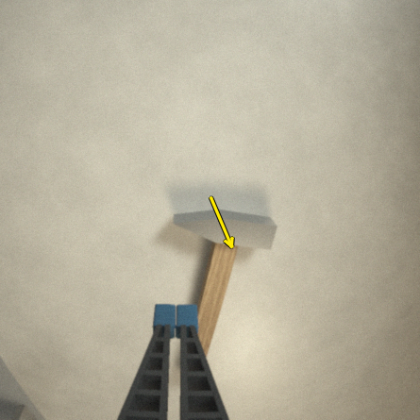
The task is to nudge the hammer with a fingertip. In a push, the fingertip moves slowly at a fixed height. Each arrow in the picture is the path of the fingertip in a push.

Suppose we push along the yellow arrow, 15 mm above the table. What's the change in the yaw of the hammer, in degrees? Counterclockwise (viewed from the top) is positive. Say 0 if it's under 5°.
0
